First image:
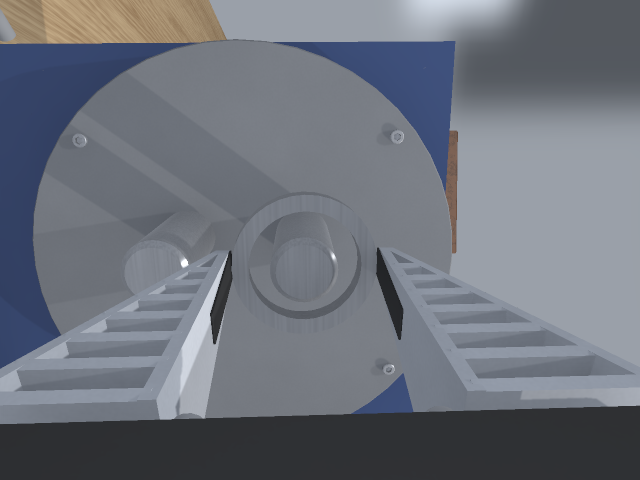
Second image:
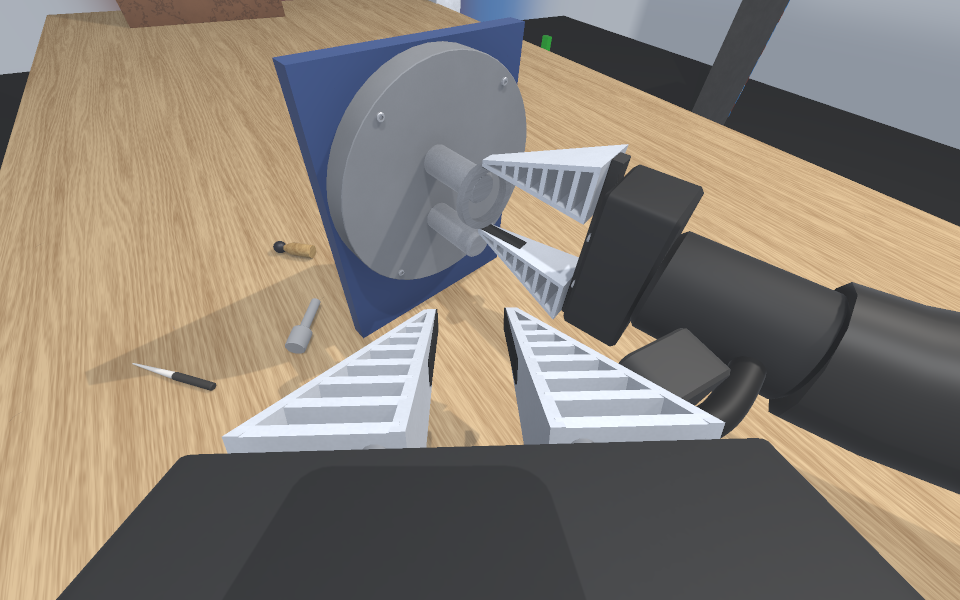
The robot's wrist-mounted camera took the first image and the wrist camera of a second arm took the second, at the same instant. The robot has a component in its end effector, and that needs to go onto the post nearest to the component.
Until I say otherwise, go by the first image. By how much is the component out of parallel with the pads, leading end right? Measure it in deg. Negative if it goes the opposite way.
-4
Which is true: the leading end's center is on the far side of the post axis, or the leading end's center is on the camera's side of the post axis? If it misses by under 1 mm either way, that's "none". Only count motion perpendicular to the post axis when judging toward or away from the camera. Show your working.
The first image: leading end at (303, 260), post at (304, 272)
The second image: leading end at (481, 194), post at (483, 188)
Let g be the gap along the axis, d the offset away from the first image's camera, and s the offset to the right in the first image
s ≈ 0.1 mm
In the first image it looks -3.6 mm out along the axis: 0.33 g + 0.94 d = -3.6
In the second image it looks 0.6 mm out along the axis: 0.81 g + 0.44 d - 0.4 s = 0.6
Solving: g = 3.5 mm, d = -5.1 mm
Final answer: Camera's side
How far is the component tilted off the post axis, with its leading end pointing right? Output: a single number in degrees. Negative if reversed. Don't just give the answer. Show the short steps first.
Leading end at (303, 260)
10 mm back along its center line: (306, 271)
If it were straight, that would be at (304, 271)
The difference has a component of 2.5 px right
At about 3.4 px/mm, that's 2.5 / 3.4 = 0.7 mm
Its back end leans asin(0.7 / 10) = 4° that way, so its leading end points left
Final answer: -4
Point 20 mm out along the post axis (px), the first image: (305, 295)
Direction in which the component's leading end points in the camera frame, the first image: [-0.10, -0.25, 0.96]
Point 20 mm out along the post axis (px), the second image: (504, 202)
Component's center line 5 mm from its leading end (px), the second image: (486, 196)
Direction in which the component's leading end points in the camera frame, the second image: [-0.69, -0.51, 0.52]
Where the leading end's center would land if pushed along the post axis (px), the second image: (477, 191)
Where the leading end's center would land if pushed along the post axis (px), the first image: (303, 257)
